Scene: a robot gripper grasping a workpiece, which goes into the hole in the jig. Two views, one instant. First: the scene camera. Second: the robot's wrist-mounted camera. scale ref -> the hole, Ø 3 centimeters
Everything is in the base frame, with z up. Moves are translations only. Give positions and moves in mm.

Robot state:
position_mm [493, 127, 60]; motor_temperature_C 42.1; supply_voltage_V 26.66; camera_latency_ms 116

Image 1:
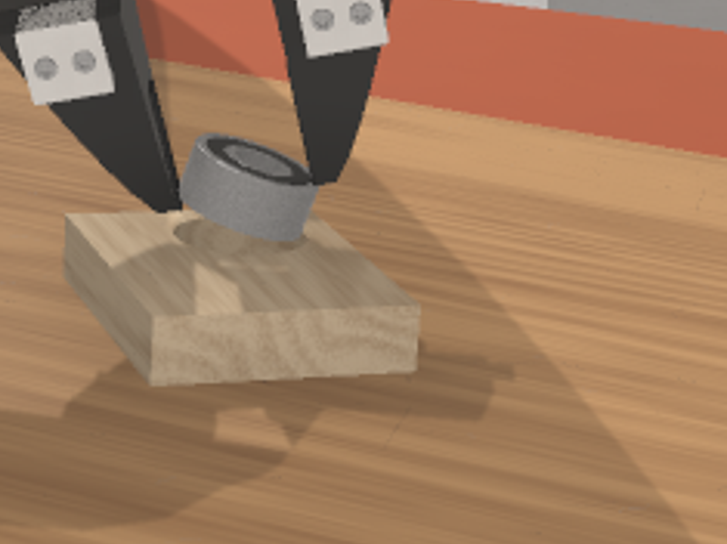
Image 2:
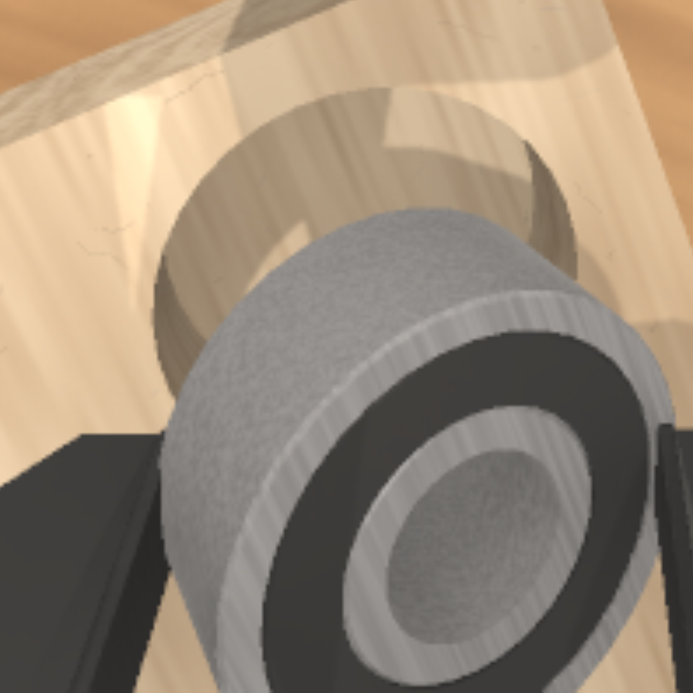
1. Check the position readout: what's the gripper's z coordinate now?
60
